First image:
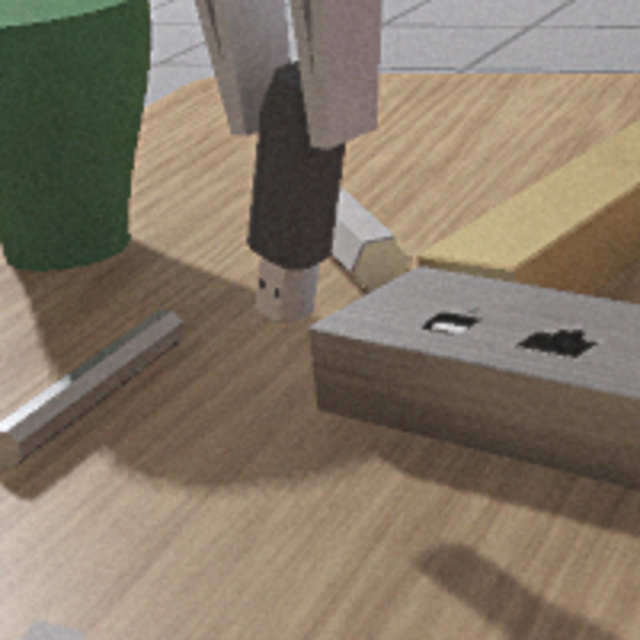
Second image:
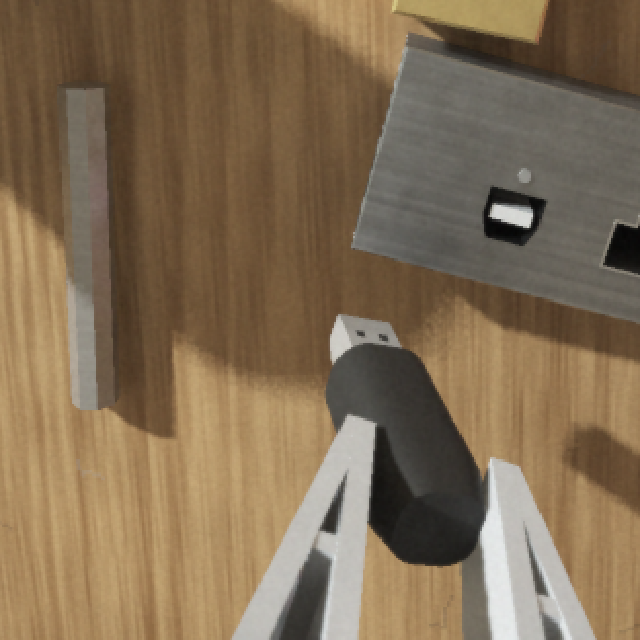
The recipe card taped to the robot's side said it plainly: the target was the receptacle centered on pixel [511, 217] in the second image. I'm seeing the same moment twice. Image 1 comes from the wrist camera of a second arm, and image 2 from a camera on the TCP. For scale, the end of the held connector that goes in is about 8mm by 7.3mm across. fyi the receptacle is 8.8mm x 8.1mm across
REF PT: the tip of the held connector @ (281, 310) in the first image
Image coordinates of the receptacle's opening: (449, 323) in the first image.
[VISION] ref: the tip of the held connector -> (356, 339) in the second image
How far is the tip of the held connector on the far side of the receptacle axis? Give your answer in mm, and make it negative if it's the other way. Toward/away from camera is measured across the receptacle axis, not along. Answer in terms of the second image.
16

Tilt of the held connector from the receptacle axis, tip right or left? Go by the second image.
left

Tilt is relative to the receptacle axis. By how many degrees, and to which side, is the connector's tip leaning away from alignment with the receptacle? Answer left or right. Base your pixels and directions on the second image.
16 degrees, left

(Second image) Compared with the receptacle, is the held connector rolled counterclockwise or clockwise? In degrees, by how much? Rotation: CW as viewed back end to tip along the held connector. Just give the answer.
clockwise, 3 degrees

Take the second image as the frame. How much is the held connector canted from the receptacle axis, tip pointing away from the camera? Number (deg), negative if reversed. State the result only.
-5

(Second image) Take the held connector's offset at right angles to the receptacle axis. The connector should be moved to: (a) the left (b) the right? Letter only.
b

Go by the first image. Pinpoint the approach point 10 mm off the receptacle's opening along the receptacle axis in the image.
(444, 269)

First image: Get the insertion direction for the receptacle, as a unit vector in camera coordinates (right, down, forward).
[0.10, 0.94, 0.32]

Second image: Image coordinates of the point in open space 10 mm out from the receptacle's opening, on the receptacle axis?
(517, 238)

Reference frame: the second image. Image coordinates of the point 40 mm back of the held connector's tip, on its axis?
(430, 510)

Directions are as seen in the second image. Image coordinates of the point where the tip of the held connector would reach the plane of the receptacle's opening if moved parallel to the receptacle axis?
(359, 318)

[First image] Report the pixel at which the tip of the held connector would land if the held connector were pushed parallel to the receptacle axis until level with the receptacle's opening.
(287, 352)
